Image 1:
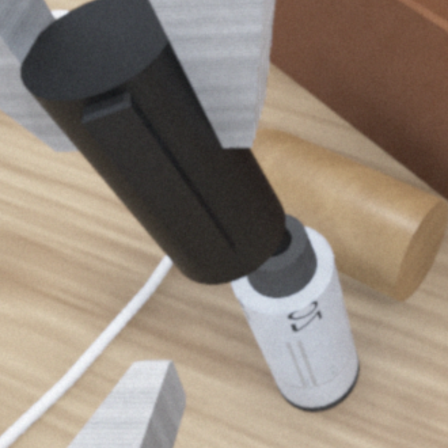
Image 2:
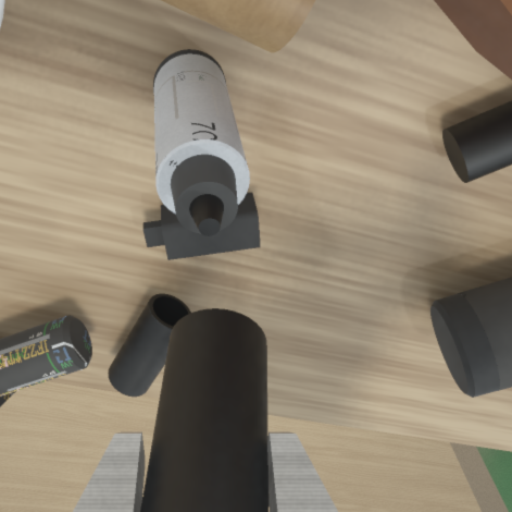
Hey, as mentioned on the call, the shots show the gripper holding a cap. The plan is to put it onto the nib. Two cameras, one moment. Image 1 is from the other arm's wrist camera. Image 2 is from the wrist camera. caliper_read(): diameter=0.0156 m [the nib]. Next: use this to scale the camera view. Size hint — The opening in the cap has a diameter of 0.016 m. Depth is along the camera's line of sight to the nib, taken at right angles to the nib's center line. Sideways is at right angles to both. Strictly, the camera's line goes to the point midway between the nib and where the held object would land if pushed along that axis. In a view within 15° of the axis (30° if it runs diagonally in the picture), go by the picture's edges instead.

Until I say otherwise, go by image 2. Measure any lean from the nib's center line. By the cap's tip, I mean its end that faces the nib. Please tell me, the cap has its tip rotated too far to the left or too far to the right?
Too far to the right.

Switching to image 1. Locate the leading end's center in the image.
(229, 233)

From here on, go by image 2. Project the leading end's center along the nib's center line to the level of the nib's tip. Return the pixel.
(210, 279)

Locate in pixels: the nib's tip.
(209, 227)

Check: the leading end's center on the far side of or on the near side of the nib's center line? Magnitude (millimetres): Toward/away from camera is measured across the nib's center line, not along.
15 mm to the far side

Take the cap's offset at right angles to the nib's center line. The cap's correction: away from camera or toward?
Toward the camera.

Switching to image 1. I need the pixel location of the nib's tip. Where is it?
(266, 222)

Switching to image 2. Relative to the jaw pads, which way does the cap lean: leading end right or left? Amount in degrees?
4 degrees right

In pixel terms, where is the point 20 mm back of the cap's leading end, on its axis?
(211, 427)

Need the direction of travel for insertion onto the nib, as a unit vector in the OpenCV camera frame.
[-0.08, -0.62, 0.78]

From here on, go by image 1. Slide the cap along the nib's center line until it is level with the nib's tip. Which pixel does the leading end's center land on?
(253, 288)

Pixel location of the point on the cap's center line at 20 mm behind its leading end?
(179, 161)

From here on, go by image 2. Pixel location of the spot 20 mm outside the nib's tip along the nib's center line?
(218, 291)

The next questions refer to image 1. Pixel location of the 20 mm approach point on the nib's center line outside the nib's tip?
(245, 161)

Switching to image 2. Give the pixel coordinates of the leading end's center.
(218, 342)

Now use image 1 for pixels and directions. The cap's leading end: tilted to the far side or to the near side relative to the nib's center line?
near side

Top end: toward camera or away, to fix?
toward
